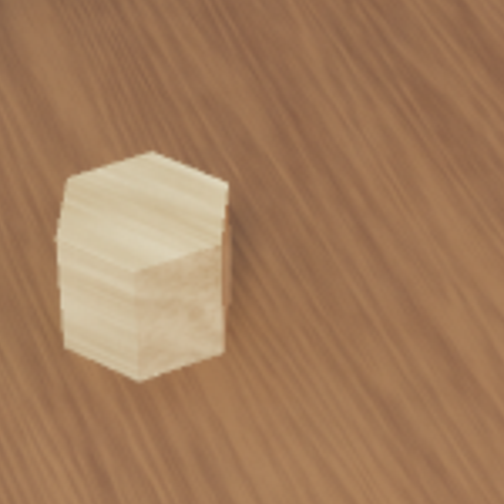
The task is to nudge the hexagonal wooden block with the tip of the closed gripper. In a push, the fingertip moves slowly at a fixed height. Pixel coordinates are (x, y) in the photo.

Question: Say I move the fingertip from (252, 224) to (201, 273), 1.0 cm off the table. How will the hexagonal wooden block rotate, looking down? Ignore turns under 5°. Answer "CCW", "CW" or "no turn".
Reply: CW
